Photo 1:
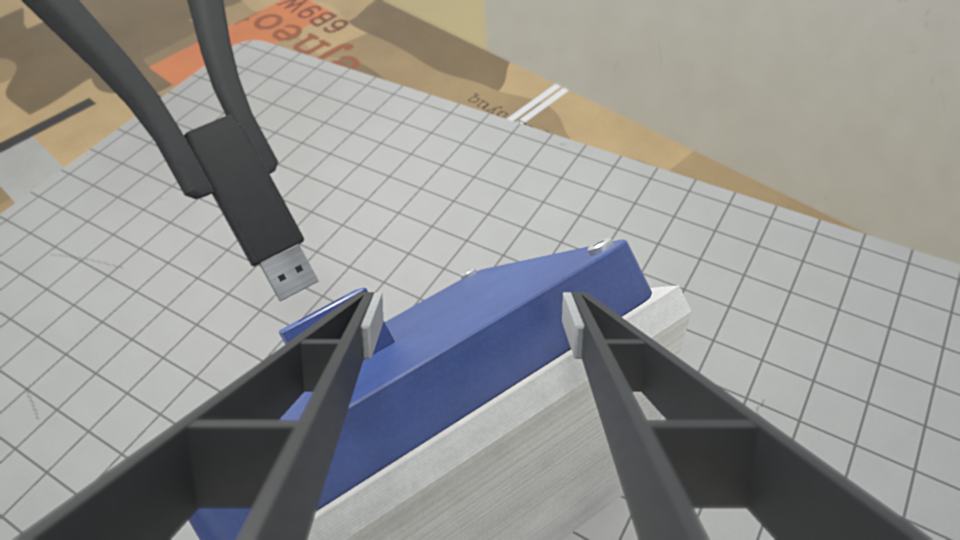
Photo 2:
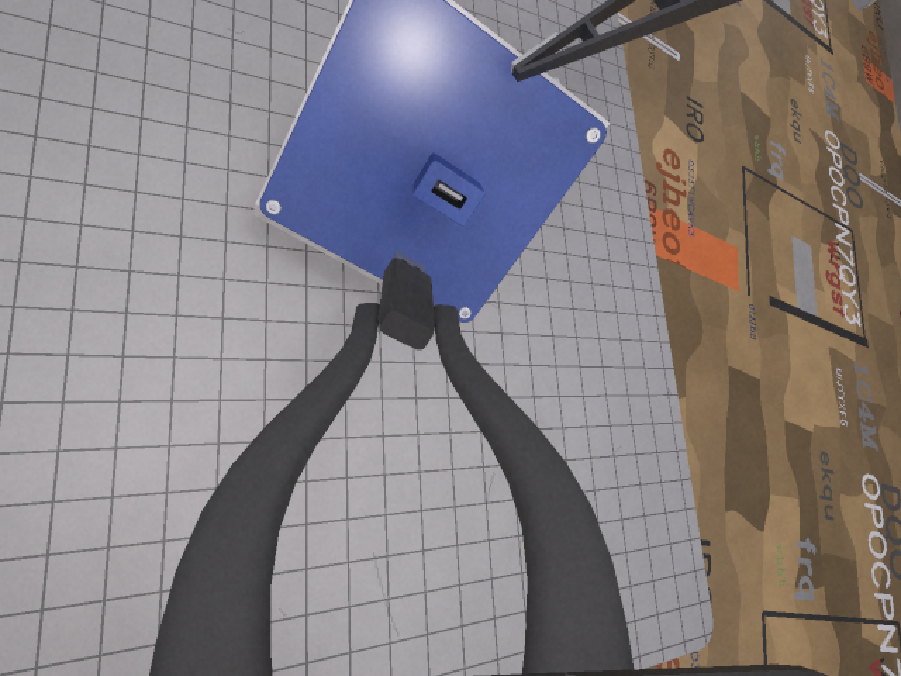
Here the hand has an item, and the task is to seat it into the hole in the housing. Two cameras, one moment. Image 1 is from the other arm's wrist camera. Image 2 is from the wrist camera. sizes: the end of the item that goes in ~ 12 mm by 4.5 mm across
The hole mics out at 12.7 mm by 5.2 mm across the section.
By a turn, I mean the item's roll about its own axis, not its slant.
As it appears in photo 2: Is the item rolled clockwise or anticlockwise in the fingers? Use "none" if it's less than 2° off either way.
clockwise
